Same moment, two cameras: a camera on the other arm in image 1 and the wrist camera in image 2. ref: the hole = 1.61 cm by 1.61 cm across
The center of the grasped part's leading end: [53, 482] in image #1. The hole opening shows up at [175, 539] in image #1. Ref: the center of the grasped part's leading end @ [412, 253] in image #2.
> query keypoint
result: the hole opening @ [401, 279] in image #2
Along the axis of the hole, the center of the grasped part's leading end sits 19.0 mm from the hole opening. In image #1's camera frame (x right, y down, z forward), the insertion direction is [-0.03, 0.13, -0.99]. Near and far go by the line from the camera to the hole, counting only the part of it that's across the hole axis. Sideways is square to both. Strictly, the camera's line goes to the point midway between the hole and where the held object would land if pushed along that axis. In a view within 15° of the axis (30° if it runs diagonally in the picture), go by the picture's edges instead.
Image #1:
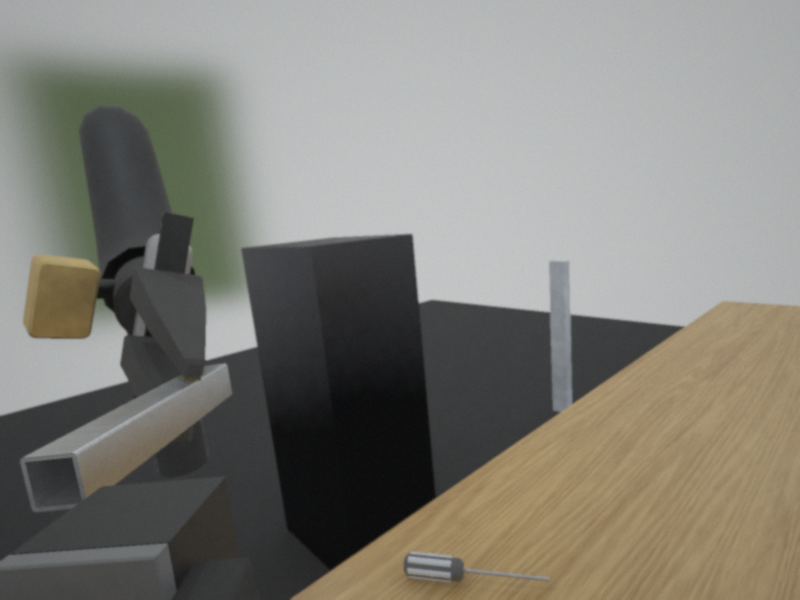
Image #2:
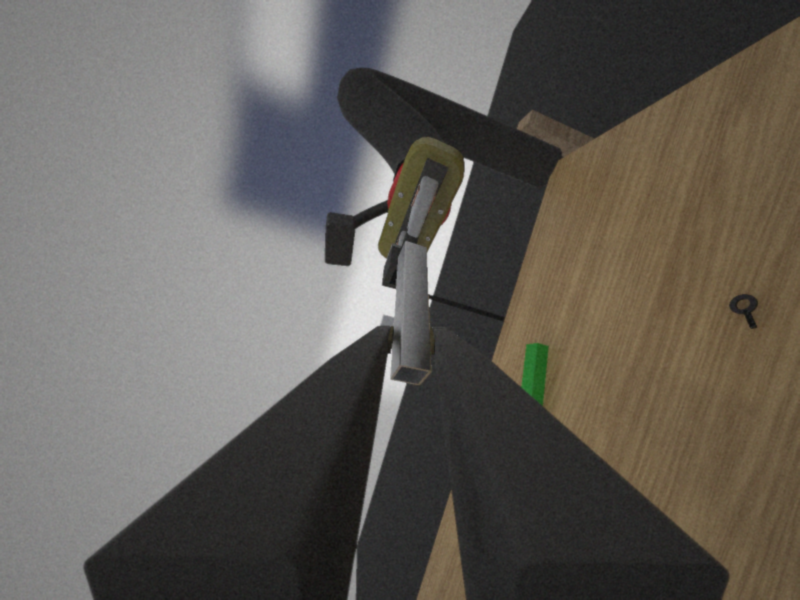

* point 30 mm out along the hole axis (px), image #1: [234, 469]
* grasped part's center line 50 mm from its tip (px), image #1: [166, 411]
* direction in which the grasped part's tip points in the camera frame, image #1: [-0.03, 0.13, -0.99]
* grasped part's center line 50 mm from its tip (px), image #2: [411, 312]
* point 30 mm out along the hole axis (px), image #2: [400, 307]
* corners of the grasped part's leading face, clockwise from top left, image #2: [405, 240], [427, 247], [418, 264], [397, 258]
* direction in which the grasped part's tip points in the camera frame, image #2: [0.01, -0.75, 0.66]
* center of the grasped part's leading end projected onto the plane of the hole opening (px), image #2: [412, 235]
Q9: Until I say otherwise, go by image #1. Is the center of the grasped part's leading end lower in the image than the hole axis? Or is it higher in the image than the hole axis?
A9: higher
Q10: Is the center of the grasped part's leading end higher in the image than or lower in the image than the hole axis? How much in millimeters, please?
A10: higher, 28 mm
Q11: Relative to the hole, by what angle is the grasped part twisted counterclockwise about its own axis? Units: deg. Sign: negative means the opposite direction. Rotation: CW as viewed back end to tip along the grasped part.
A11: -1
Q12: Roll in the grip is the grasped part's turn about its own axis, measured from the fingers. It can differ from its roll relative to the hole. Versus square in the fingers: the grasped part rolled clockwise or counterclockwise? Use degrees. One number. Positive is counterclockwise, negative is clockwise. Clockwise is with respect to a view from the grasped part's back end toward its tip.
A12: -20
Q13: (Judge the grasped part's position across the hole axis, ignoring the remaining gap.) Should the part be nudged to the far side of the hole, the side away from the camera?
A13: No
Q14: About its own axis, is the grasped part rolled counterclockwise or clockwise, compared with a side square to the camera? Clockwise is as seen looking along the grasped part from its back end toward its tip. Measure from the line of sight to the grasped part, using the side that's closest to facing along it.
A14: counterclockwise
